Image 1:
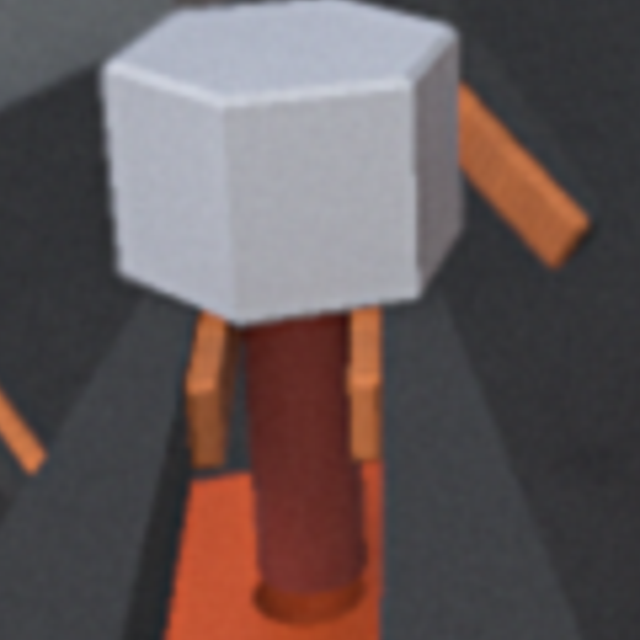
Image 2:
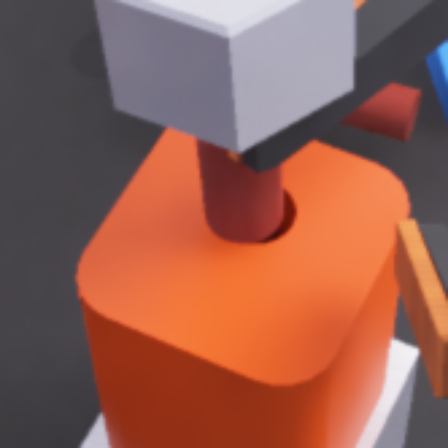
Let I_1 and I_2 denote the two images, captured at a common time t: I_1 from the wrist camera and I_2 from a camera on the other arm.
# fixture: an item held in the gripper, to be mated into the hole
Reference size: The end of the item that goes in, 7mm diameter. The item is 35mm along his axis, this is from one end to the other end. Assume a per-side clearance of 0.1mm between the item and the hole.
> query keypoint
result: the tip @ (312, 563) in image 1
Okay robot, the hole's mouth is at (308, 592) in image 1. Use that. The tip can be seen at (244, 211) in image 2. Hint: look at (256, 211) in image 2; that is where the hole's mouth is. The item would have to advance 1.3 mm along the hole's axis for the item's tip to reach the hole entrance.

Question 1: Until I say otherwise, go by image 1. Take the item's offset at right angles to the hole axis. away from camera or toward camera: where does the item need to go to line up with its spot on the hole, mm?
toward camera, 1 mm
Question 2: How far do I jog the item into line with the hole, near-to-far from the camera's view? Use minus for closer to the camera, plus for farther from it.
-1 mm
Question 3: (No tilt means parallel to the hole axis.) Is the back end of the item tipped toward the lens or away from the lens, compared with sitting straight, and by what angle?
Away from the lens, 2°
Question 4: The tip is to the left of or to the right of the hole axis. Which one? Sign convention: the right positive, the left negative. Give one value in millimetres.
0
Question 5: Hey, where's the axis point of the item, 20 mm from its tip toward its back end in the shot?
(296, 276)
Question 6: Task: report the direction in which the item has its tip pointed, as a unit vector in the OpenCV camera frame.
[0.02, 0.93, 0.37]
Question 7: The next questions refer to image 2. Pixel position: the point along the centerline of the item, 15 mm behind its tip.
(234, 103)
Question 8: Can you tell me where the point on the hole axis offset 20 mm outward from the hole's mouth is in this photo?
(254, 62)
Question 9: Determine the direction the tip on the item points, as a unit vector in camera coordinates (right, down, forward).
[0.05, 0.58, 0.81]
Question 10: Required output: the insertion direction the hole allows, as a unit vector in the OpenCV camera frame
[0.01, 0.59, 0.81]
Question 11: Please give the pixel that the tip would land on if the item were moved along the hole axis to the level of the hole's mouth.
(244, 219)
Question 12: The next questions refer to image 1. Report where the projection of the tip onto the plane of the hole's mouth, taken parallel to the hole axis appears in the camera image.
(313, 579)
